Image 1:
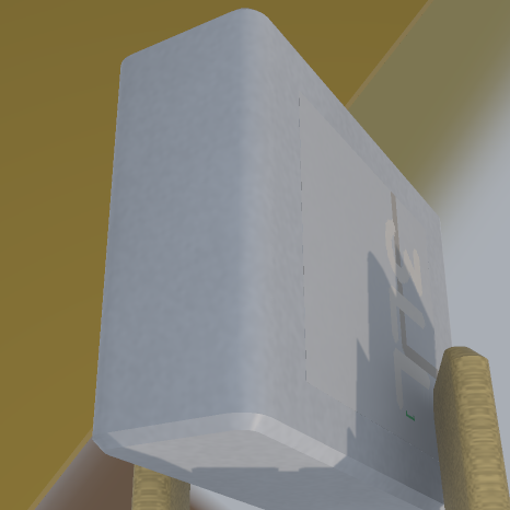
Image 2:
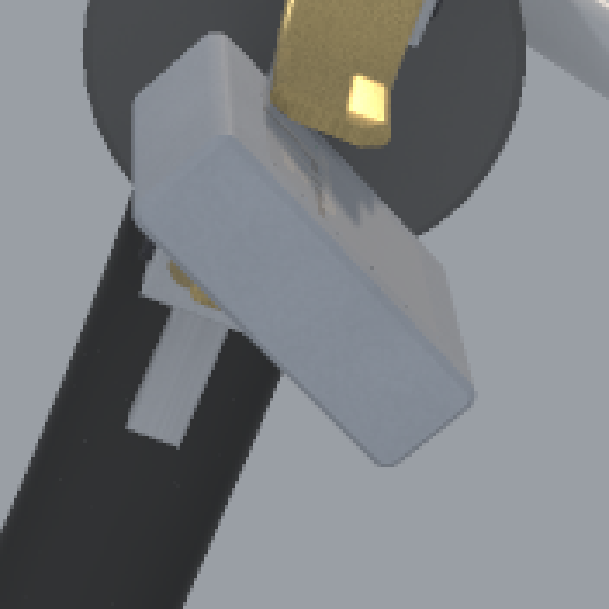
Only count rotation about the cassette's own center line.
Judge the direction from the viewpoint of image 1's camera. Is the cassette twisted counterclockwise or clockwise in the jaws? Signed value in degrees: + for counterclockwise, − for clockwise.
27
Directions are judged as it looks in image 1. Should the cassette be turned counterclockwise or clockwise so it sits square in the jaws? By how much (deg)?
27° clockwise
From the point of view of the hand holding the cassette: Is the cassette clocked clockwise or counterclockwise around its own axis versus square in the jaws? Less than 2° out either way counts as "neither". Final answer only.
Counterclockwise
